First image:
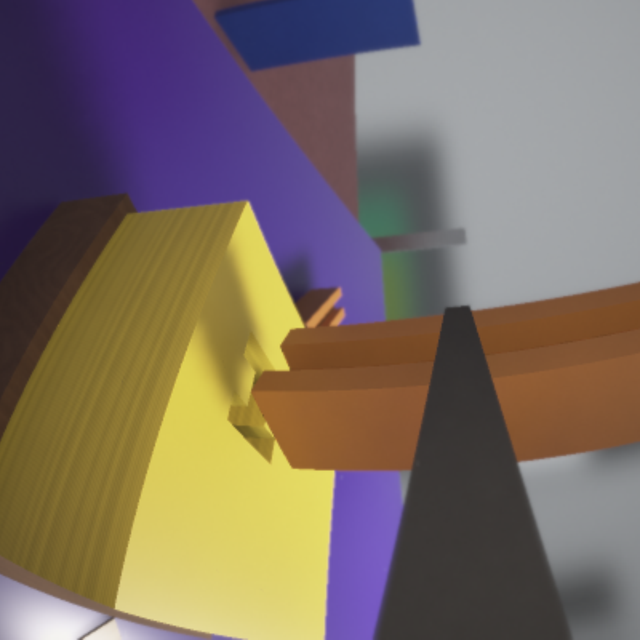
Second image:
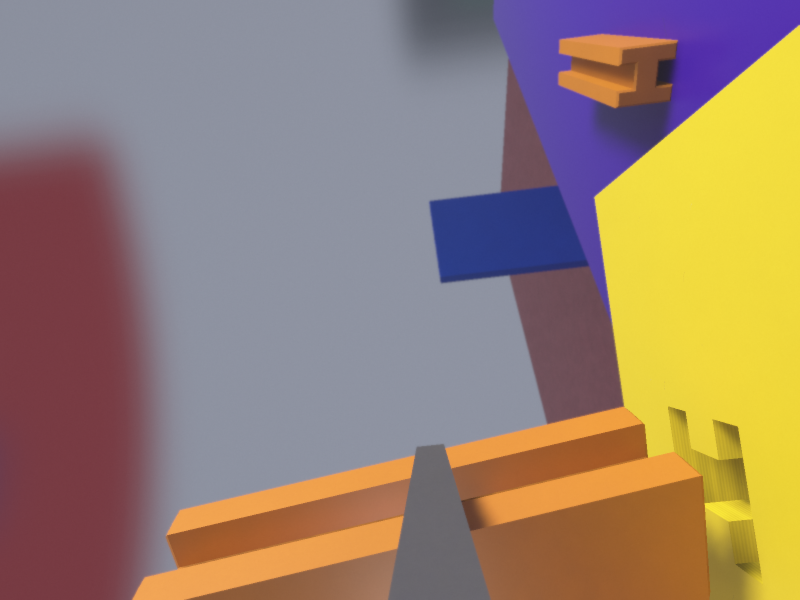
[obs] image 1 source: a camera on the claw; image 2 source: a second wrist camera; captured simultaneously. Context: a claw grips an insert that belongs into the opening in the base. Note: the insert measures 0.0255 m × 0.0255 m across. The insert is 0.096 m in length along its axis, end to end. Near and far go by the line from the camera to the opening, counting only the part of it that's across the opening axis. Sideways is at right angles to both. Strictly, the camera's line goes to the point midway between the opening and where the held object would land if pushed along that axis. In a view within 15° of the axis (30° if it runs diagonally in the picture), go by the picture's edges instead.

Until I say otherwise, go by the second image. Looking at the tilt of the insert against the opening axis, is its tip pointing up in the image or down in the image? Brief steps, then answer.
Tip at (667, 493)
50 mm back along its center line: (413, 555)
If it were straight, that would be at (408, 520)
The difference has a component of 34.8 px down in the image
At about 5.73 px/mm, that's 34.8 / 5.73 = 6.1 mm
Its rear end leans asin(6.1 / 50) = 7° that way, so its tip points up in the image
=> Up

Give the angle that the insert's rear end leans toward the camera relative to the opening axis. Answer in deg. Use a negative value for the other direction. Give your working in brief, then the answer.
If it were straight, the insert would be seen about 69° from end-on
It's seen about 68° from end-on
Its rear end leans 69 - 68 = 1° toward the camera, so its tip points away from the camera
=> 1

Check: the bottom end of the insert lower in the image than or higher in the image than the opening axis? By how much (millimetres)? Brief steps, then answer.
Tip at (667, 493), opening at (708, 483)
Gap along the axis ≈ 8.1 mm
Pushed straight in, it lands at (709, 489)
Its miss has a component of 6.7 px down in the image
Scale that way ≈ 5.75 px/mm
Offset = 6.7 / 5.75 = 1.2 mm
=> 1.2 mm lower

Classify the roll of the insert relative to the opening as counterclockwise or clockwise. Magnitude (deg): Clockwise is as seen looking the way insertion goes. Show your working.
Across its tip, its midline runs from (662, 440) to (671, 544)
Matched to the opening, that would run from (651, 432) to (682, 556)
So it's rolled about 19° clockwise
=> 19 degrees clockwise
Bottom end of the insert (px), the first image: (287, 398)
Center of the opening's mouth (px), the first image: (259, 399)
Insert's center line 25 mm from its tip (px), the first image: (382, 395)
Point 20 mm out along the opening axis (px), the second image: (604, 493)
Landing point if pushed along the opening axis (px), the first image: (257, 397)

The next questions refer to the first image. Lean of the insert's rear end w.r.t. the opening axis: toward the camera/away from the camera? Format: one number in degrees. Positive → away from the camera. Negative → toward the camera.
-7

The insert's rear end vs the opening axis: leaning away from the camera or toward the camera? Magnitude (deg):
7 degrees toward

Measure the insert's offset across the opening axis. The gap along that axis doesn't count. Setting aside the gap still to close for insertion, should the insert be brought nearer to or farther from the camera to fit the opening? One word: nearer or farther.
farther

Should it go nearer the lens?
No
